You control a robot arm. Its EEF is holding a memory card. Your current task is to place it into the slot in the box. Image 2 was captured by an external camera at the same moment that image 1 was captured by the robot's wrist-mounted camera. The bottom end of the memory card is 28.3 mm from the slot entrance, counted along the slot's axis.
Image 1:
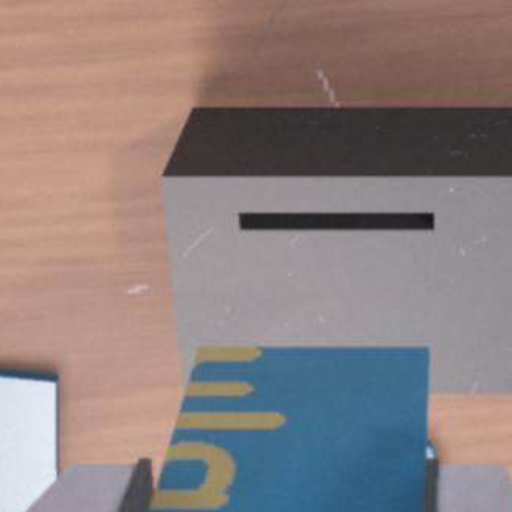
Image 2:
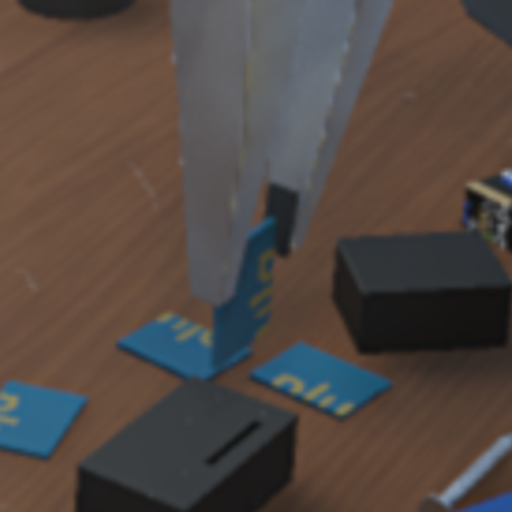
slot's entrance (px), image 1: (336, 221)
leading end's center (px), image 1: (314, 353)
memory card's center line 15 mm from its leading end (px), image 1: (299, 447)
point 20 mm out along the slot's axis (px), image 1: (322, 310)
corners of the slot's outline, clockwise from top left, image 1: (238, 212), (434, 212), (434, 230), (239, 230)
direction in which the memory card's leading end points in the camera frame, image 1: [0.00, -0.41, 0.91]
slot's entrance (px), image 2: (233, 442)
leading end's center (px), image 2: (239, 349)
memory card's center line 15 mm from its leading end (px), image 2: (243, 297)
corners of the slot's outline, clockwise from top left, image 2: (203, 462), (254, 420), (263, 423), (212, 465)
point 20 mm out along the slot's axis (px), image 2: (238, 377)
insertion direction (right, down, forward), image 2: [0.06, 0.86, 0.51]
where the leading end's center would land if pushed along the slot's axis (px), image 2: (234, 442)
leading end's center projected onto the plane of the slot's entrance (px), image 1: (336, 221)

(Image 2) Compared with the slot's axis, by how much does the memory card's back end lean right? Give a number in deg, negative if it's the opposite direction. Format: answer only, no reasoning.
0
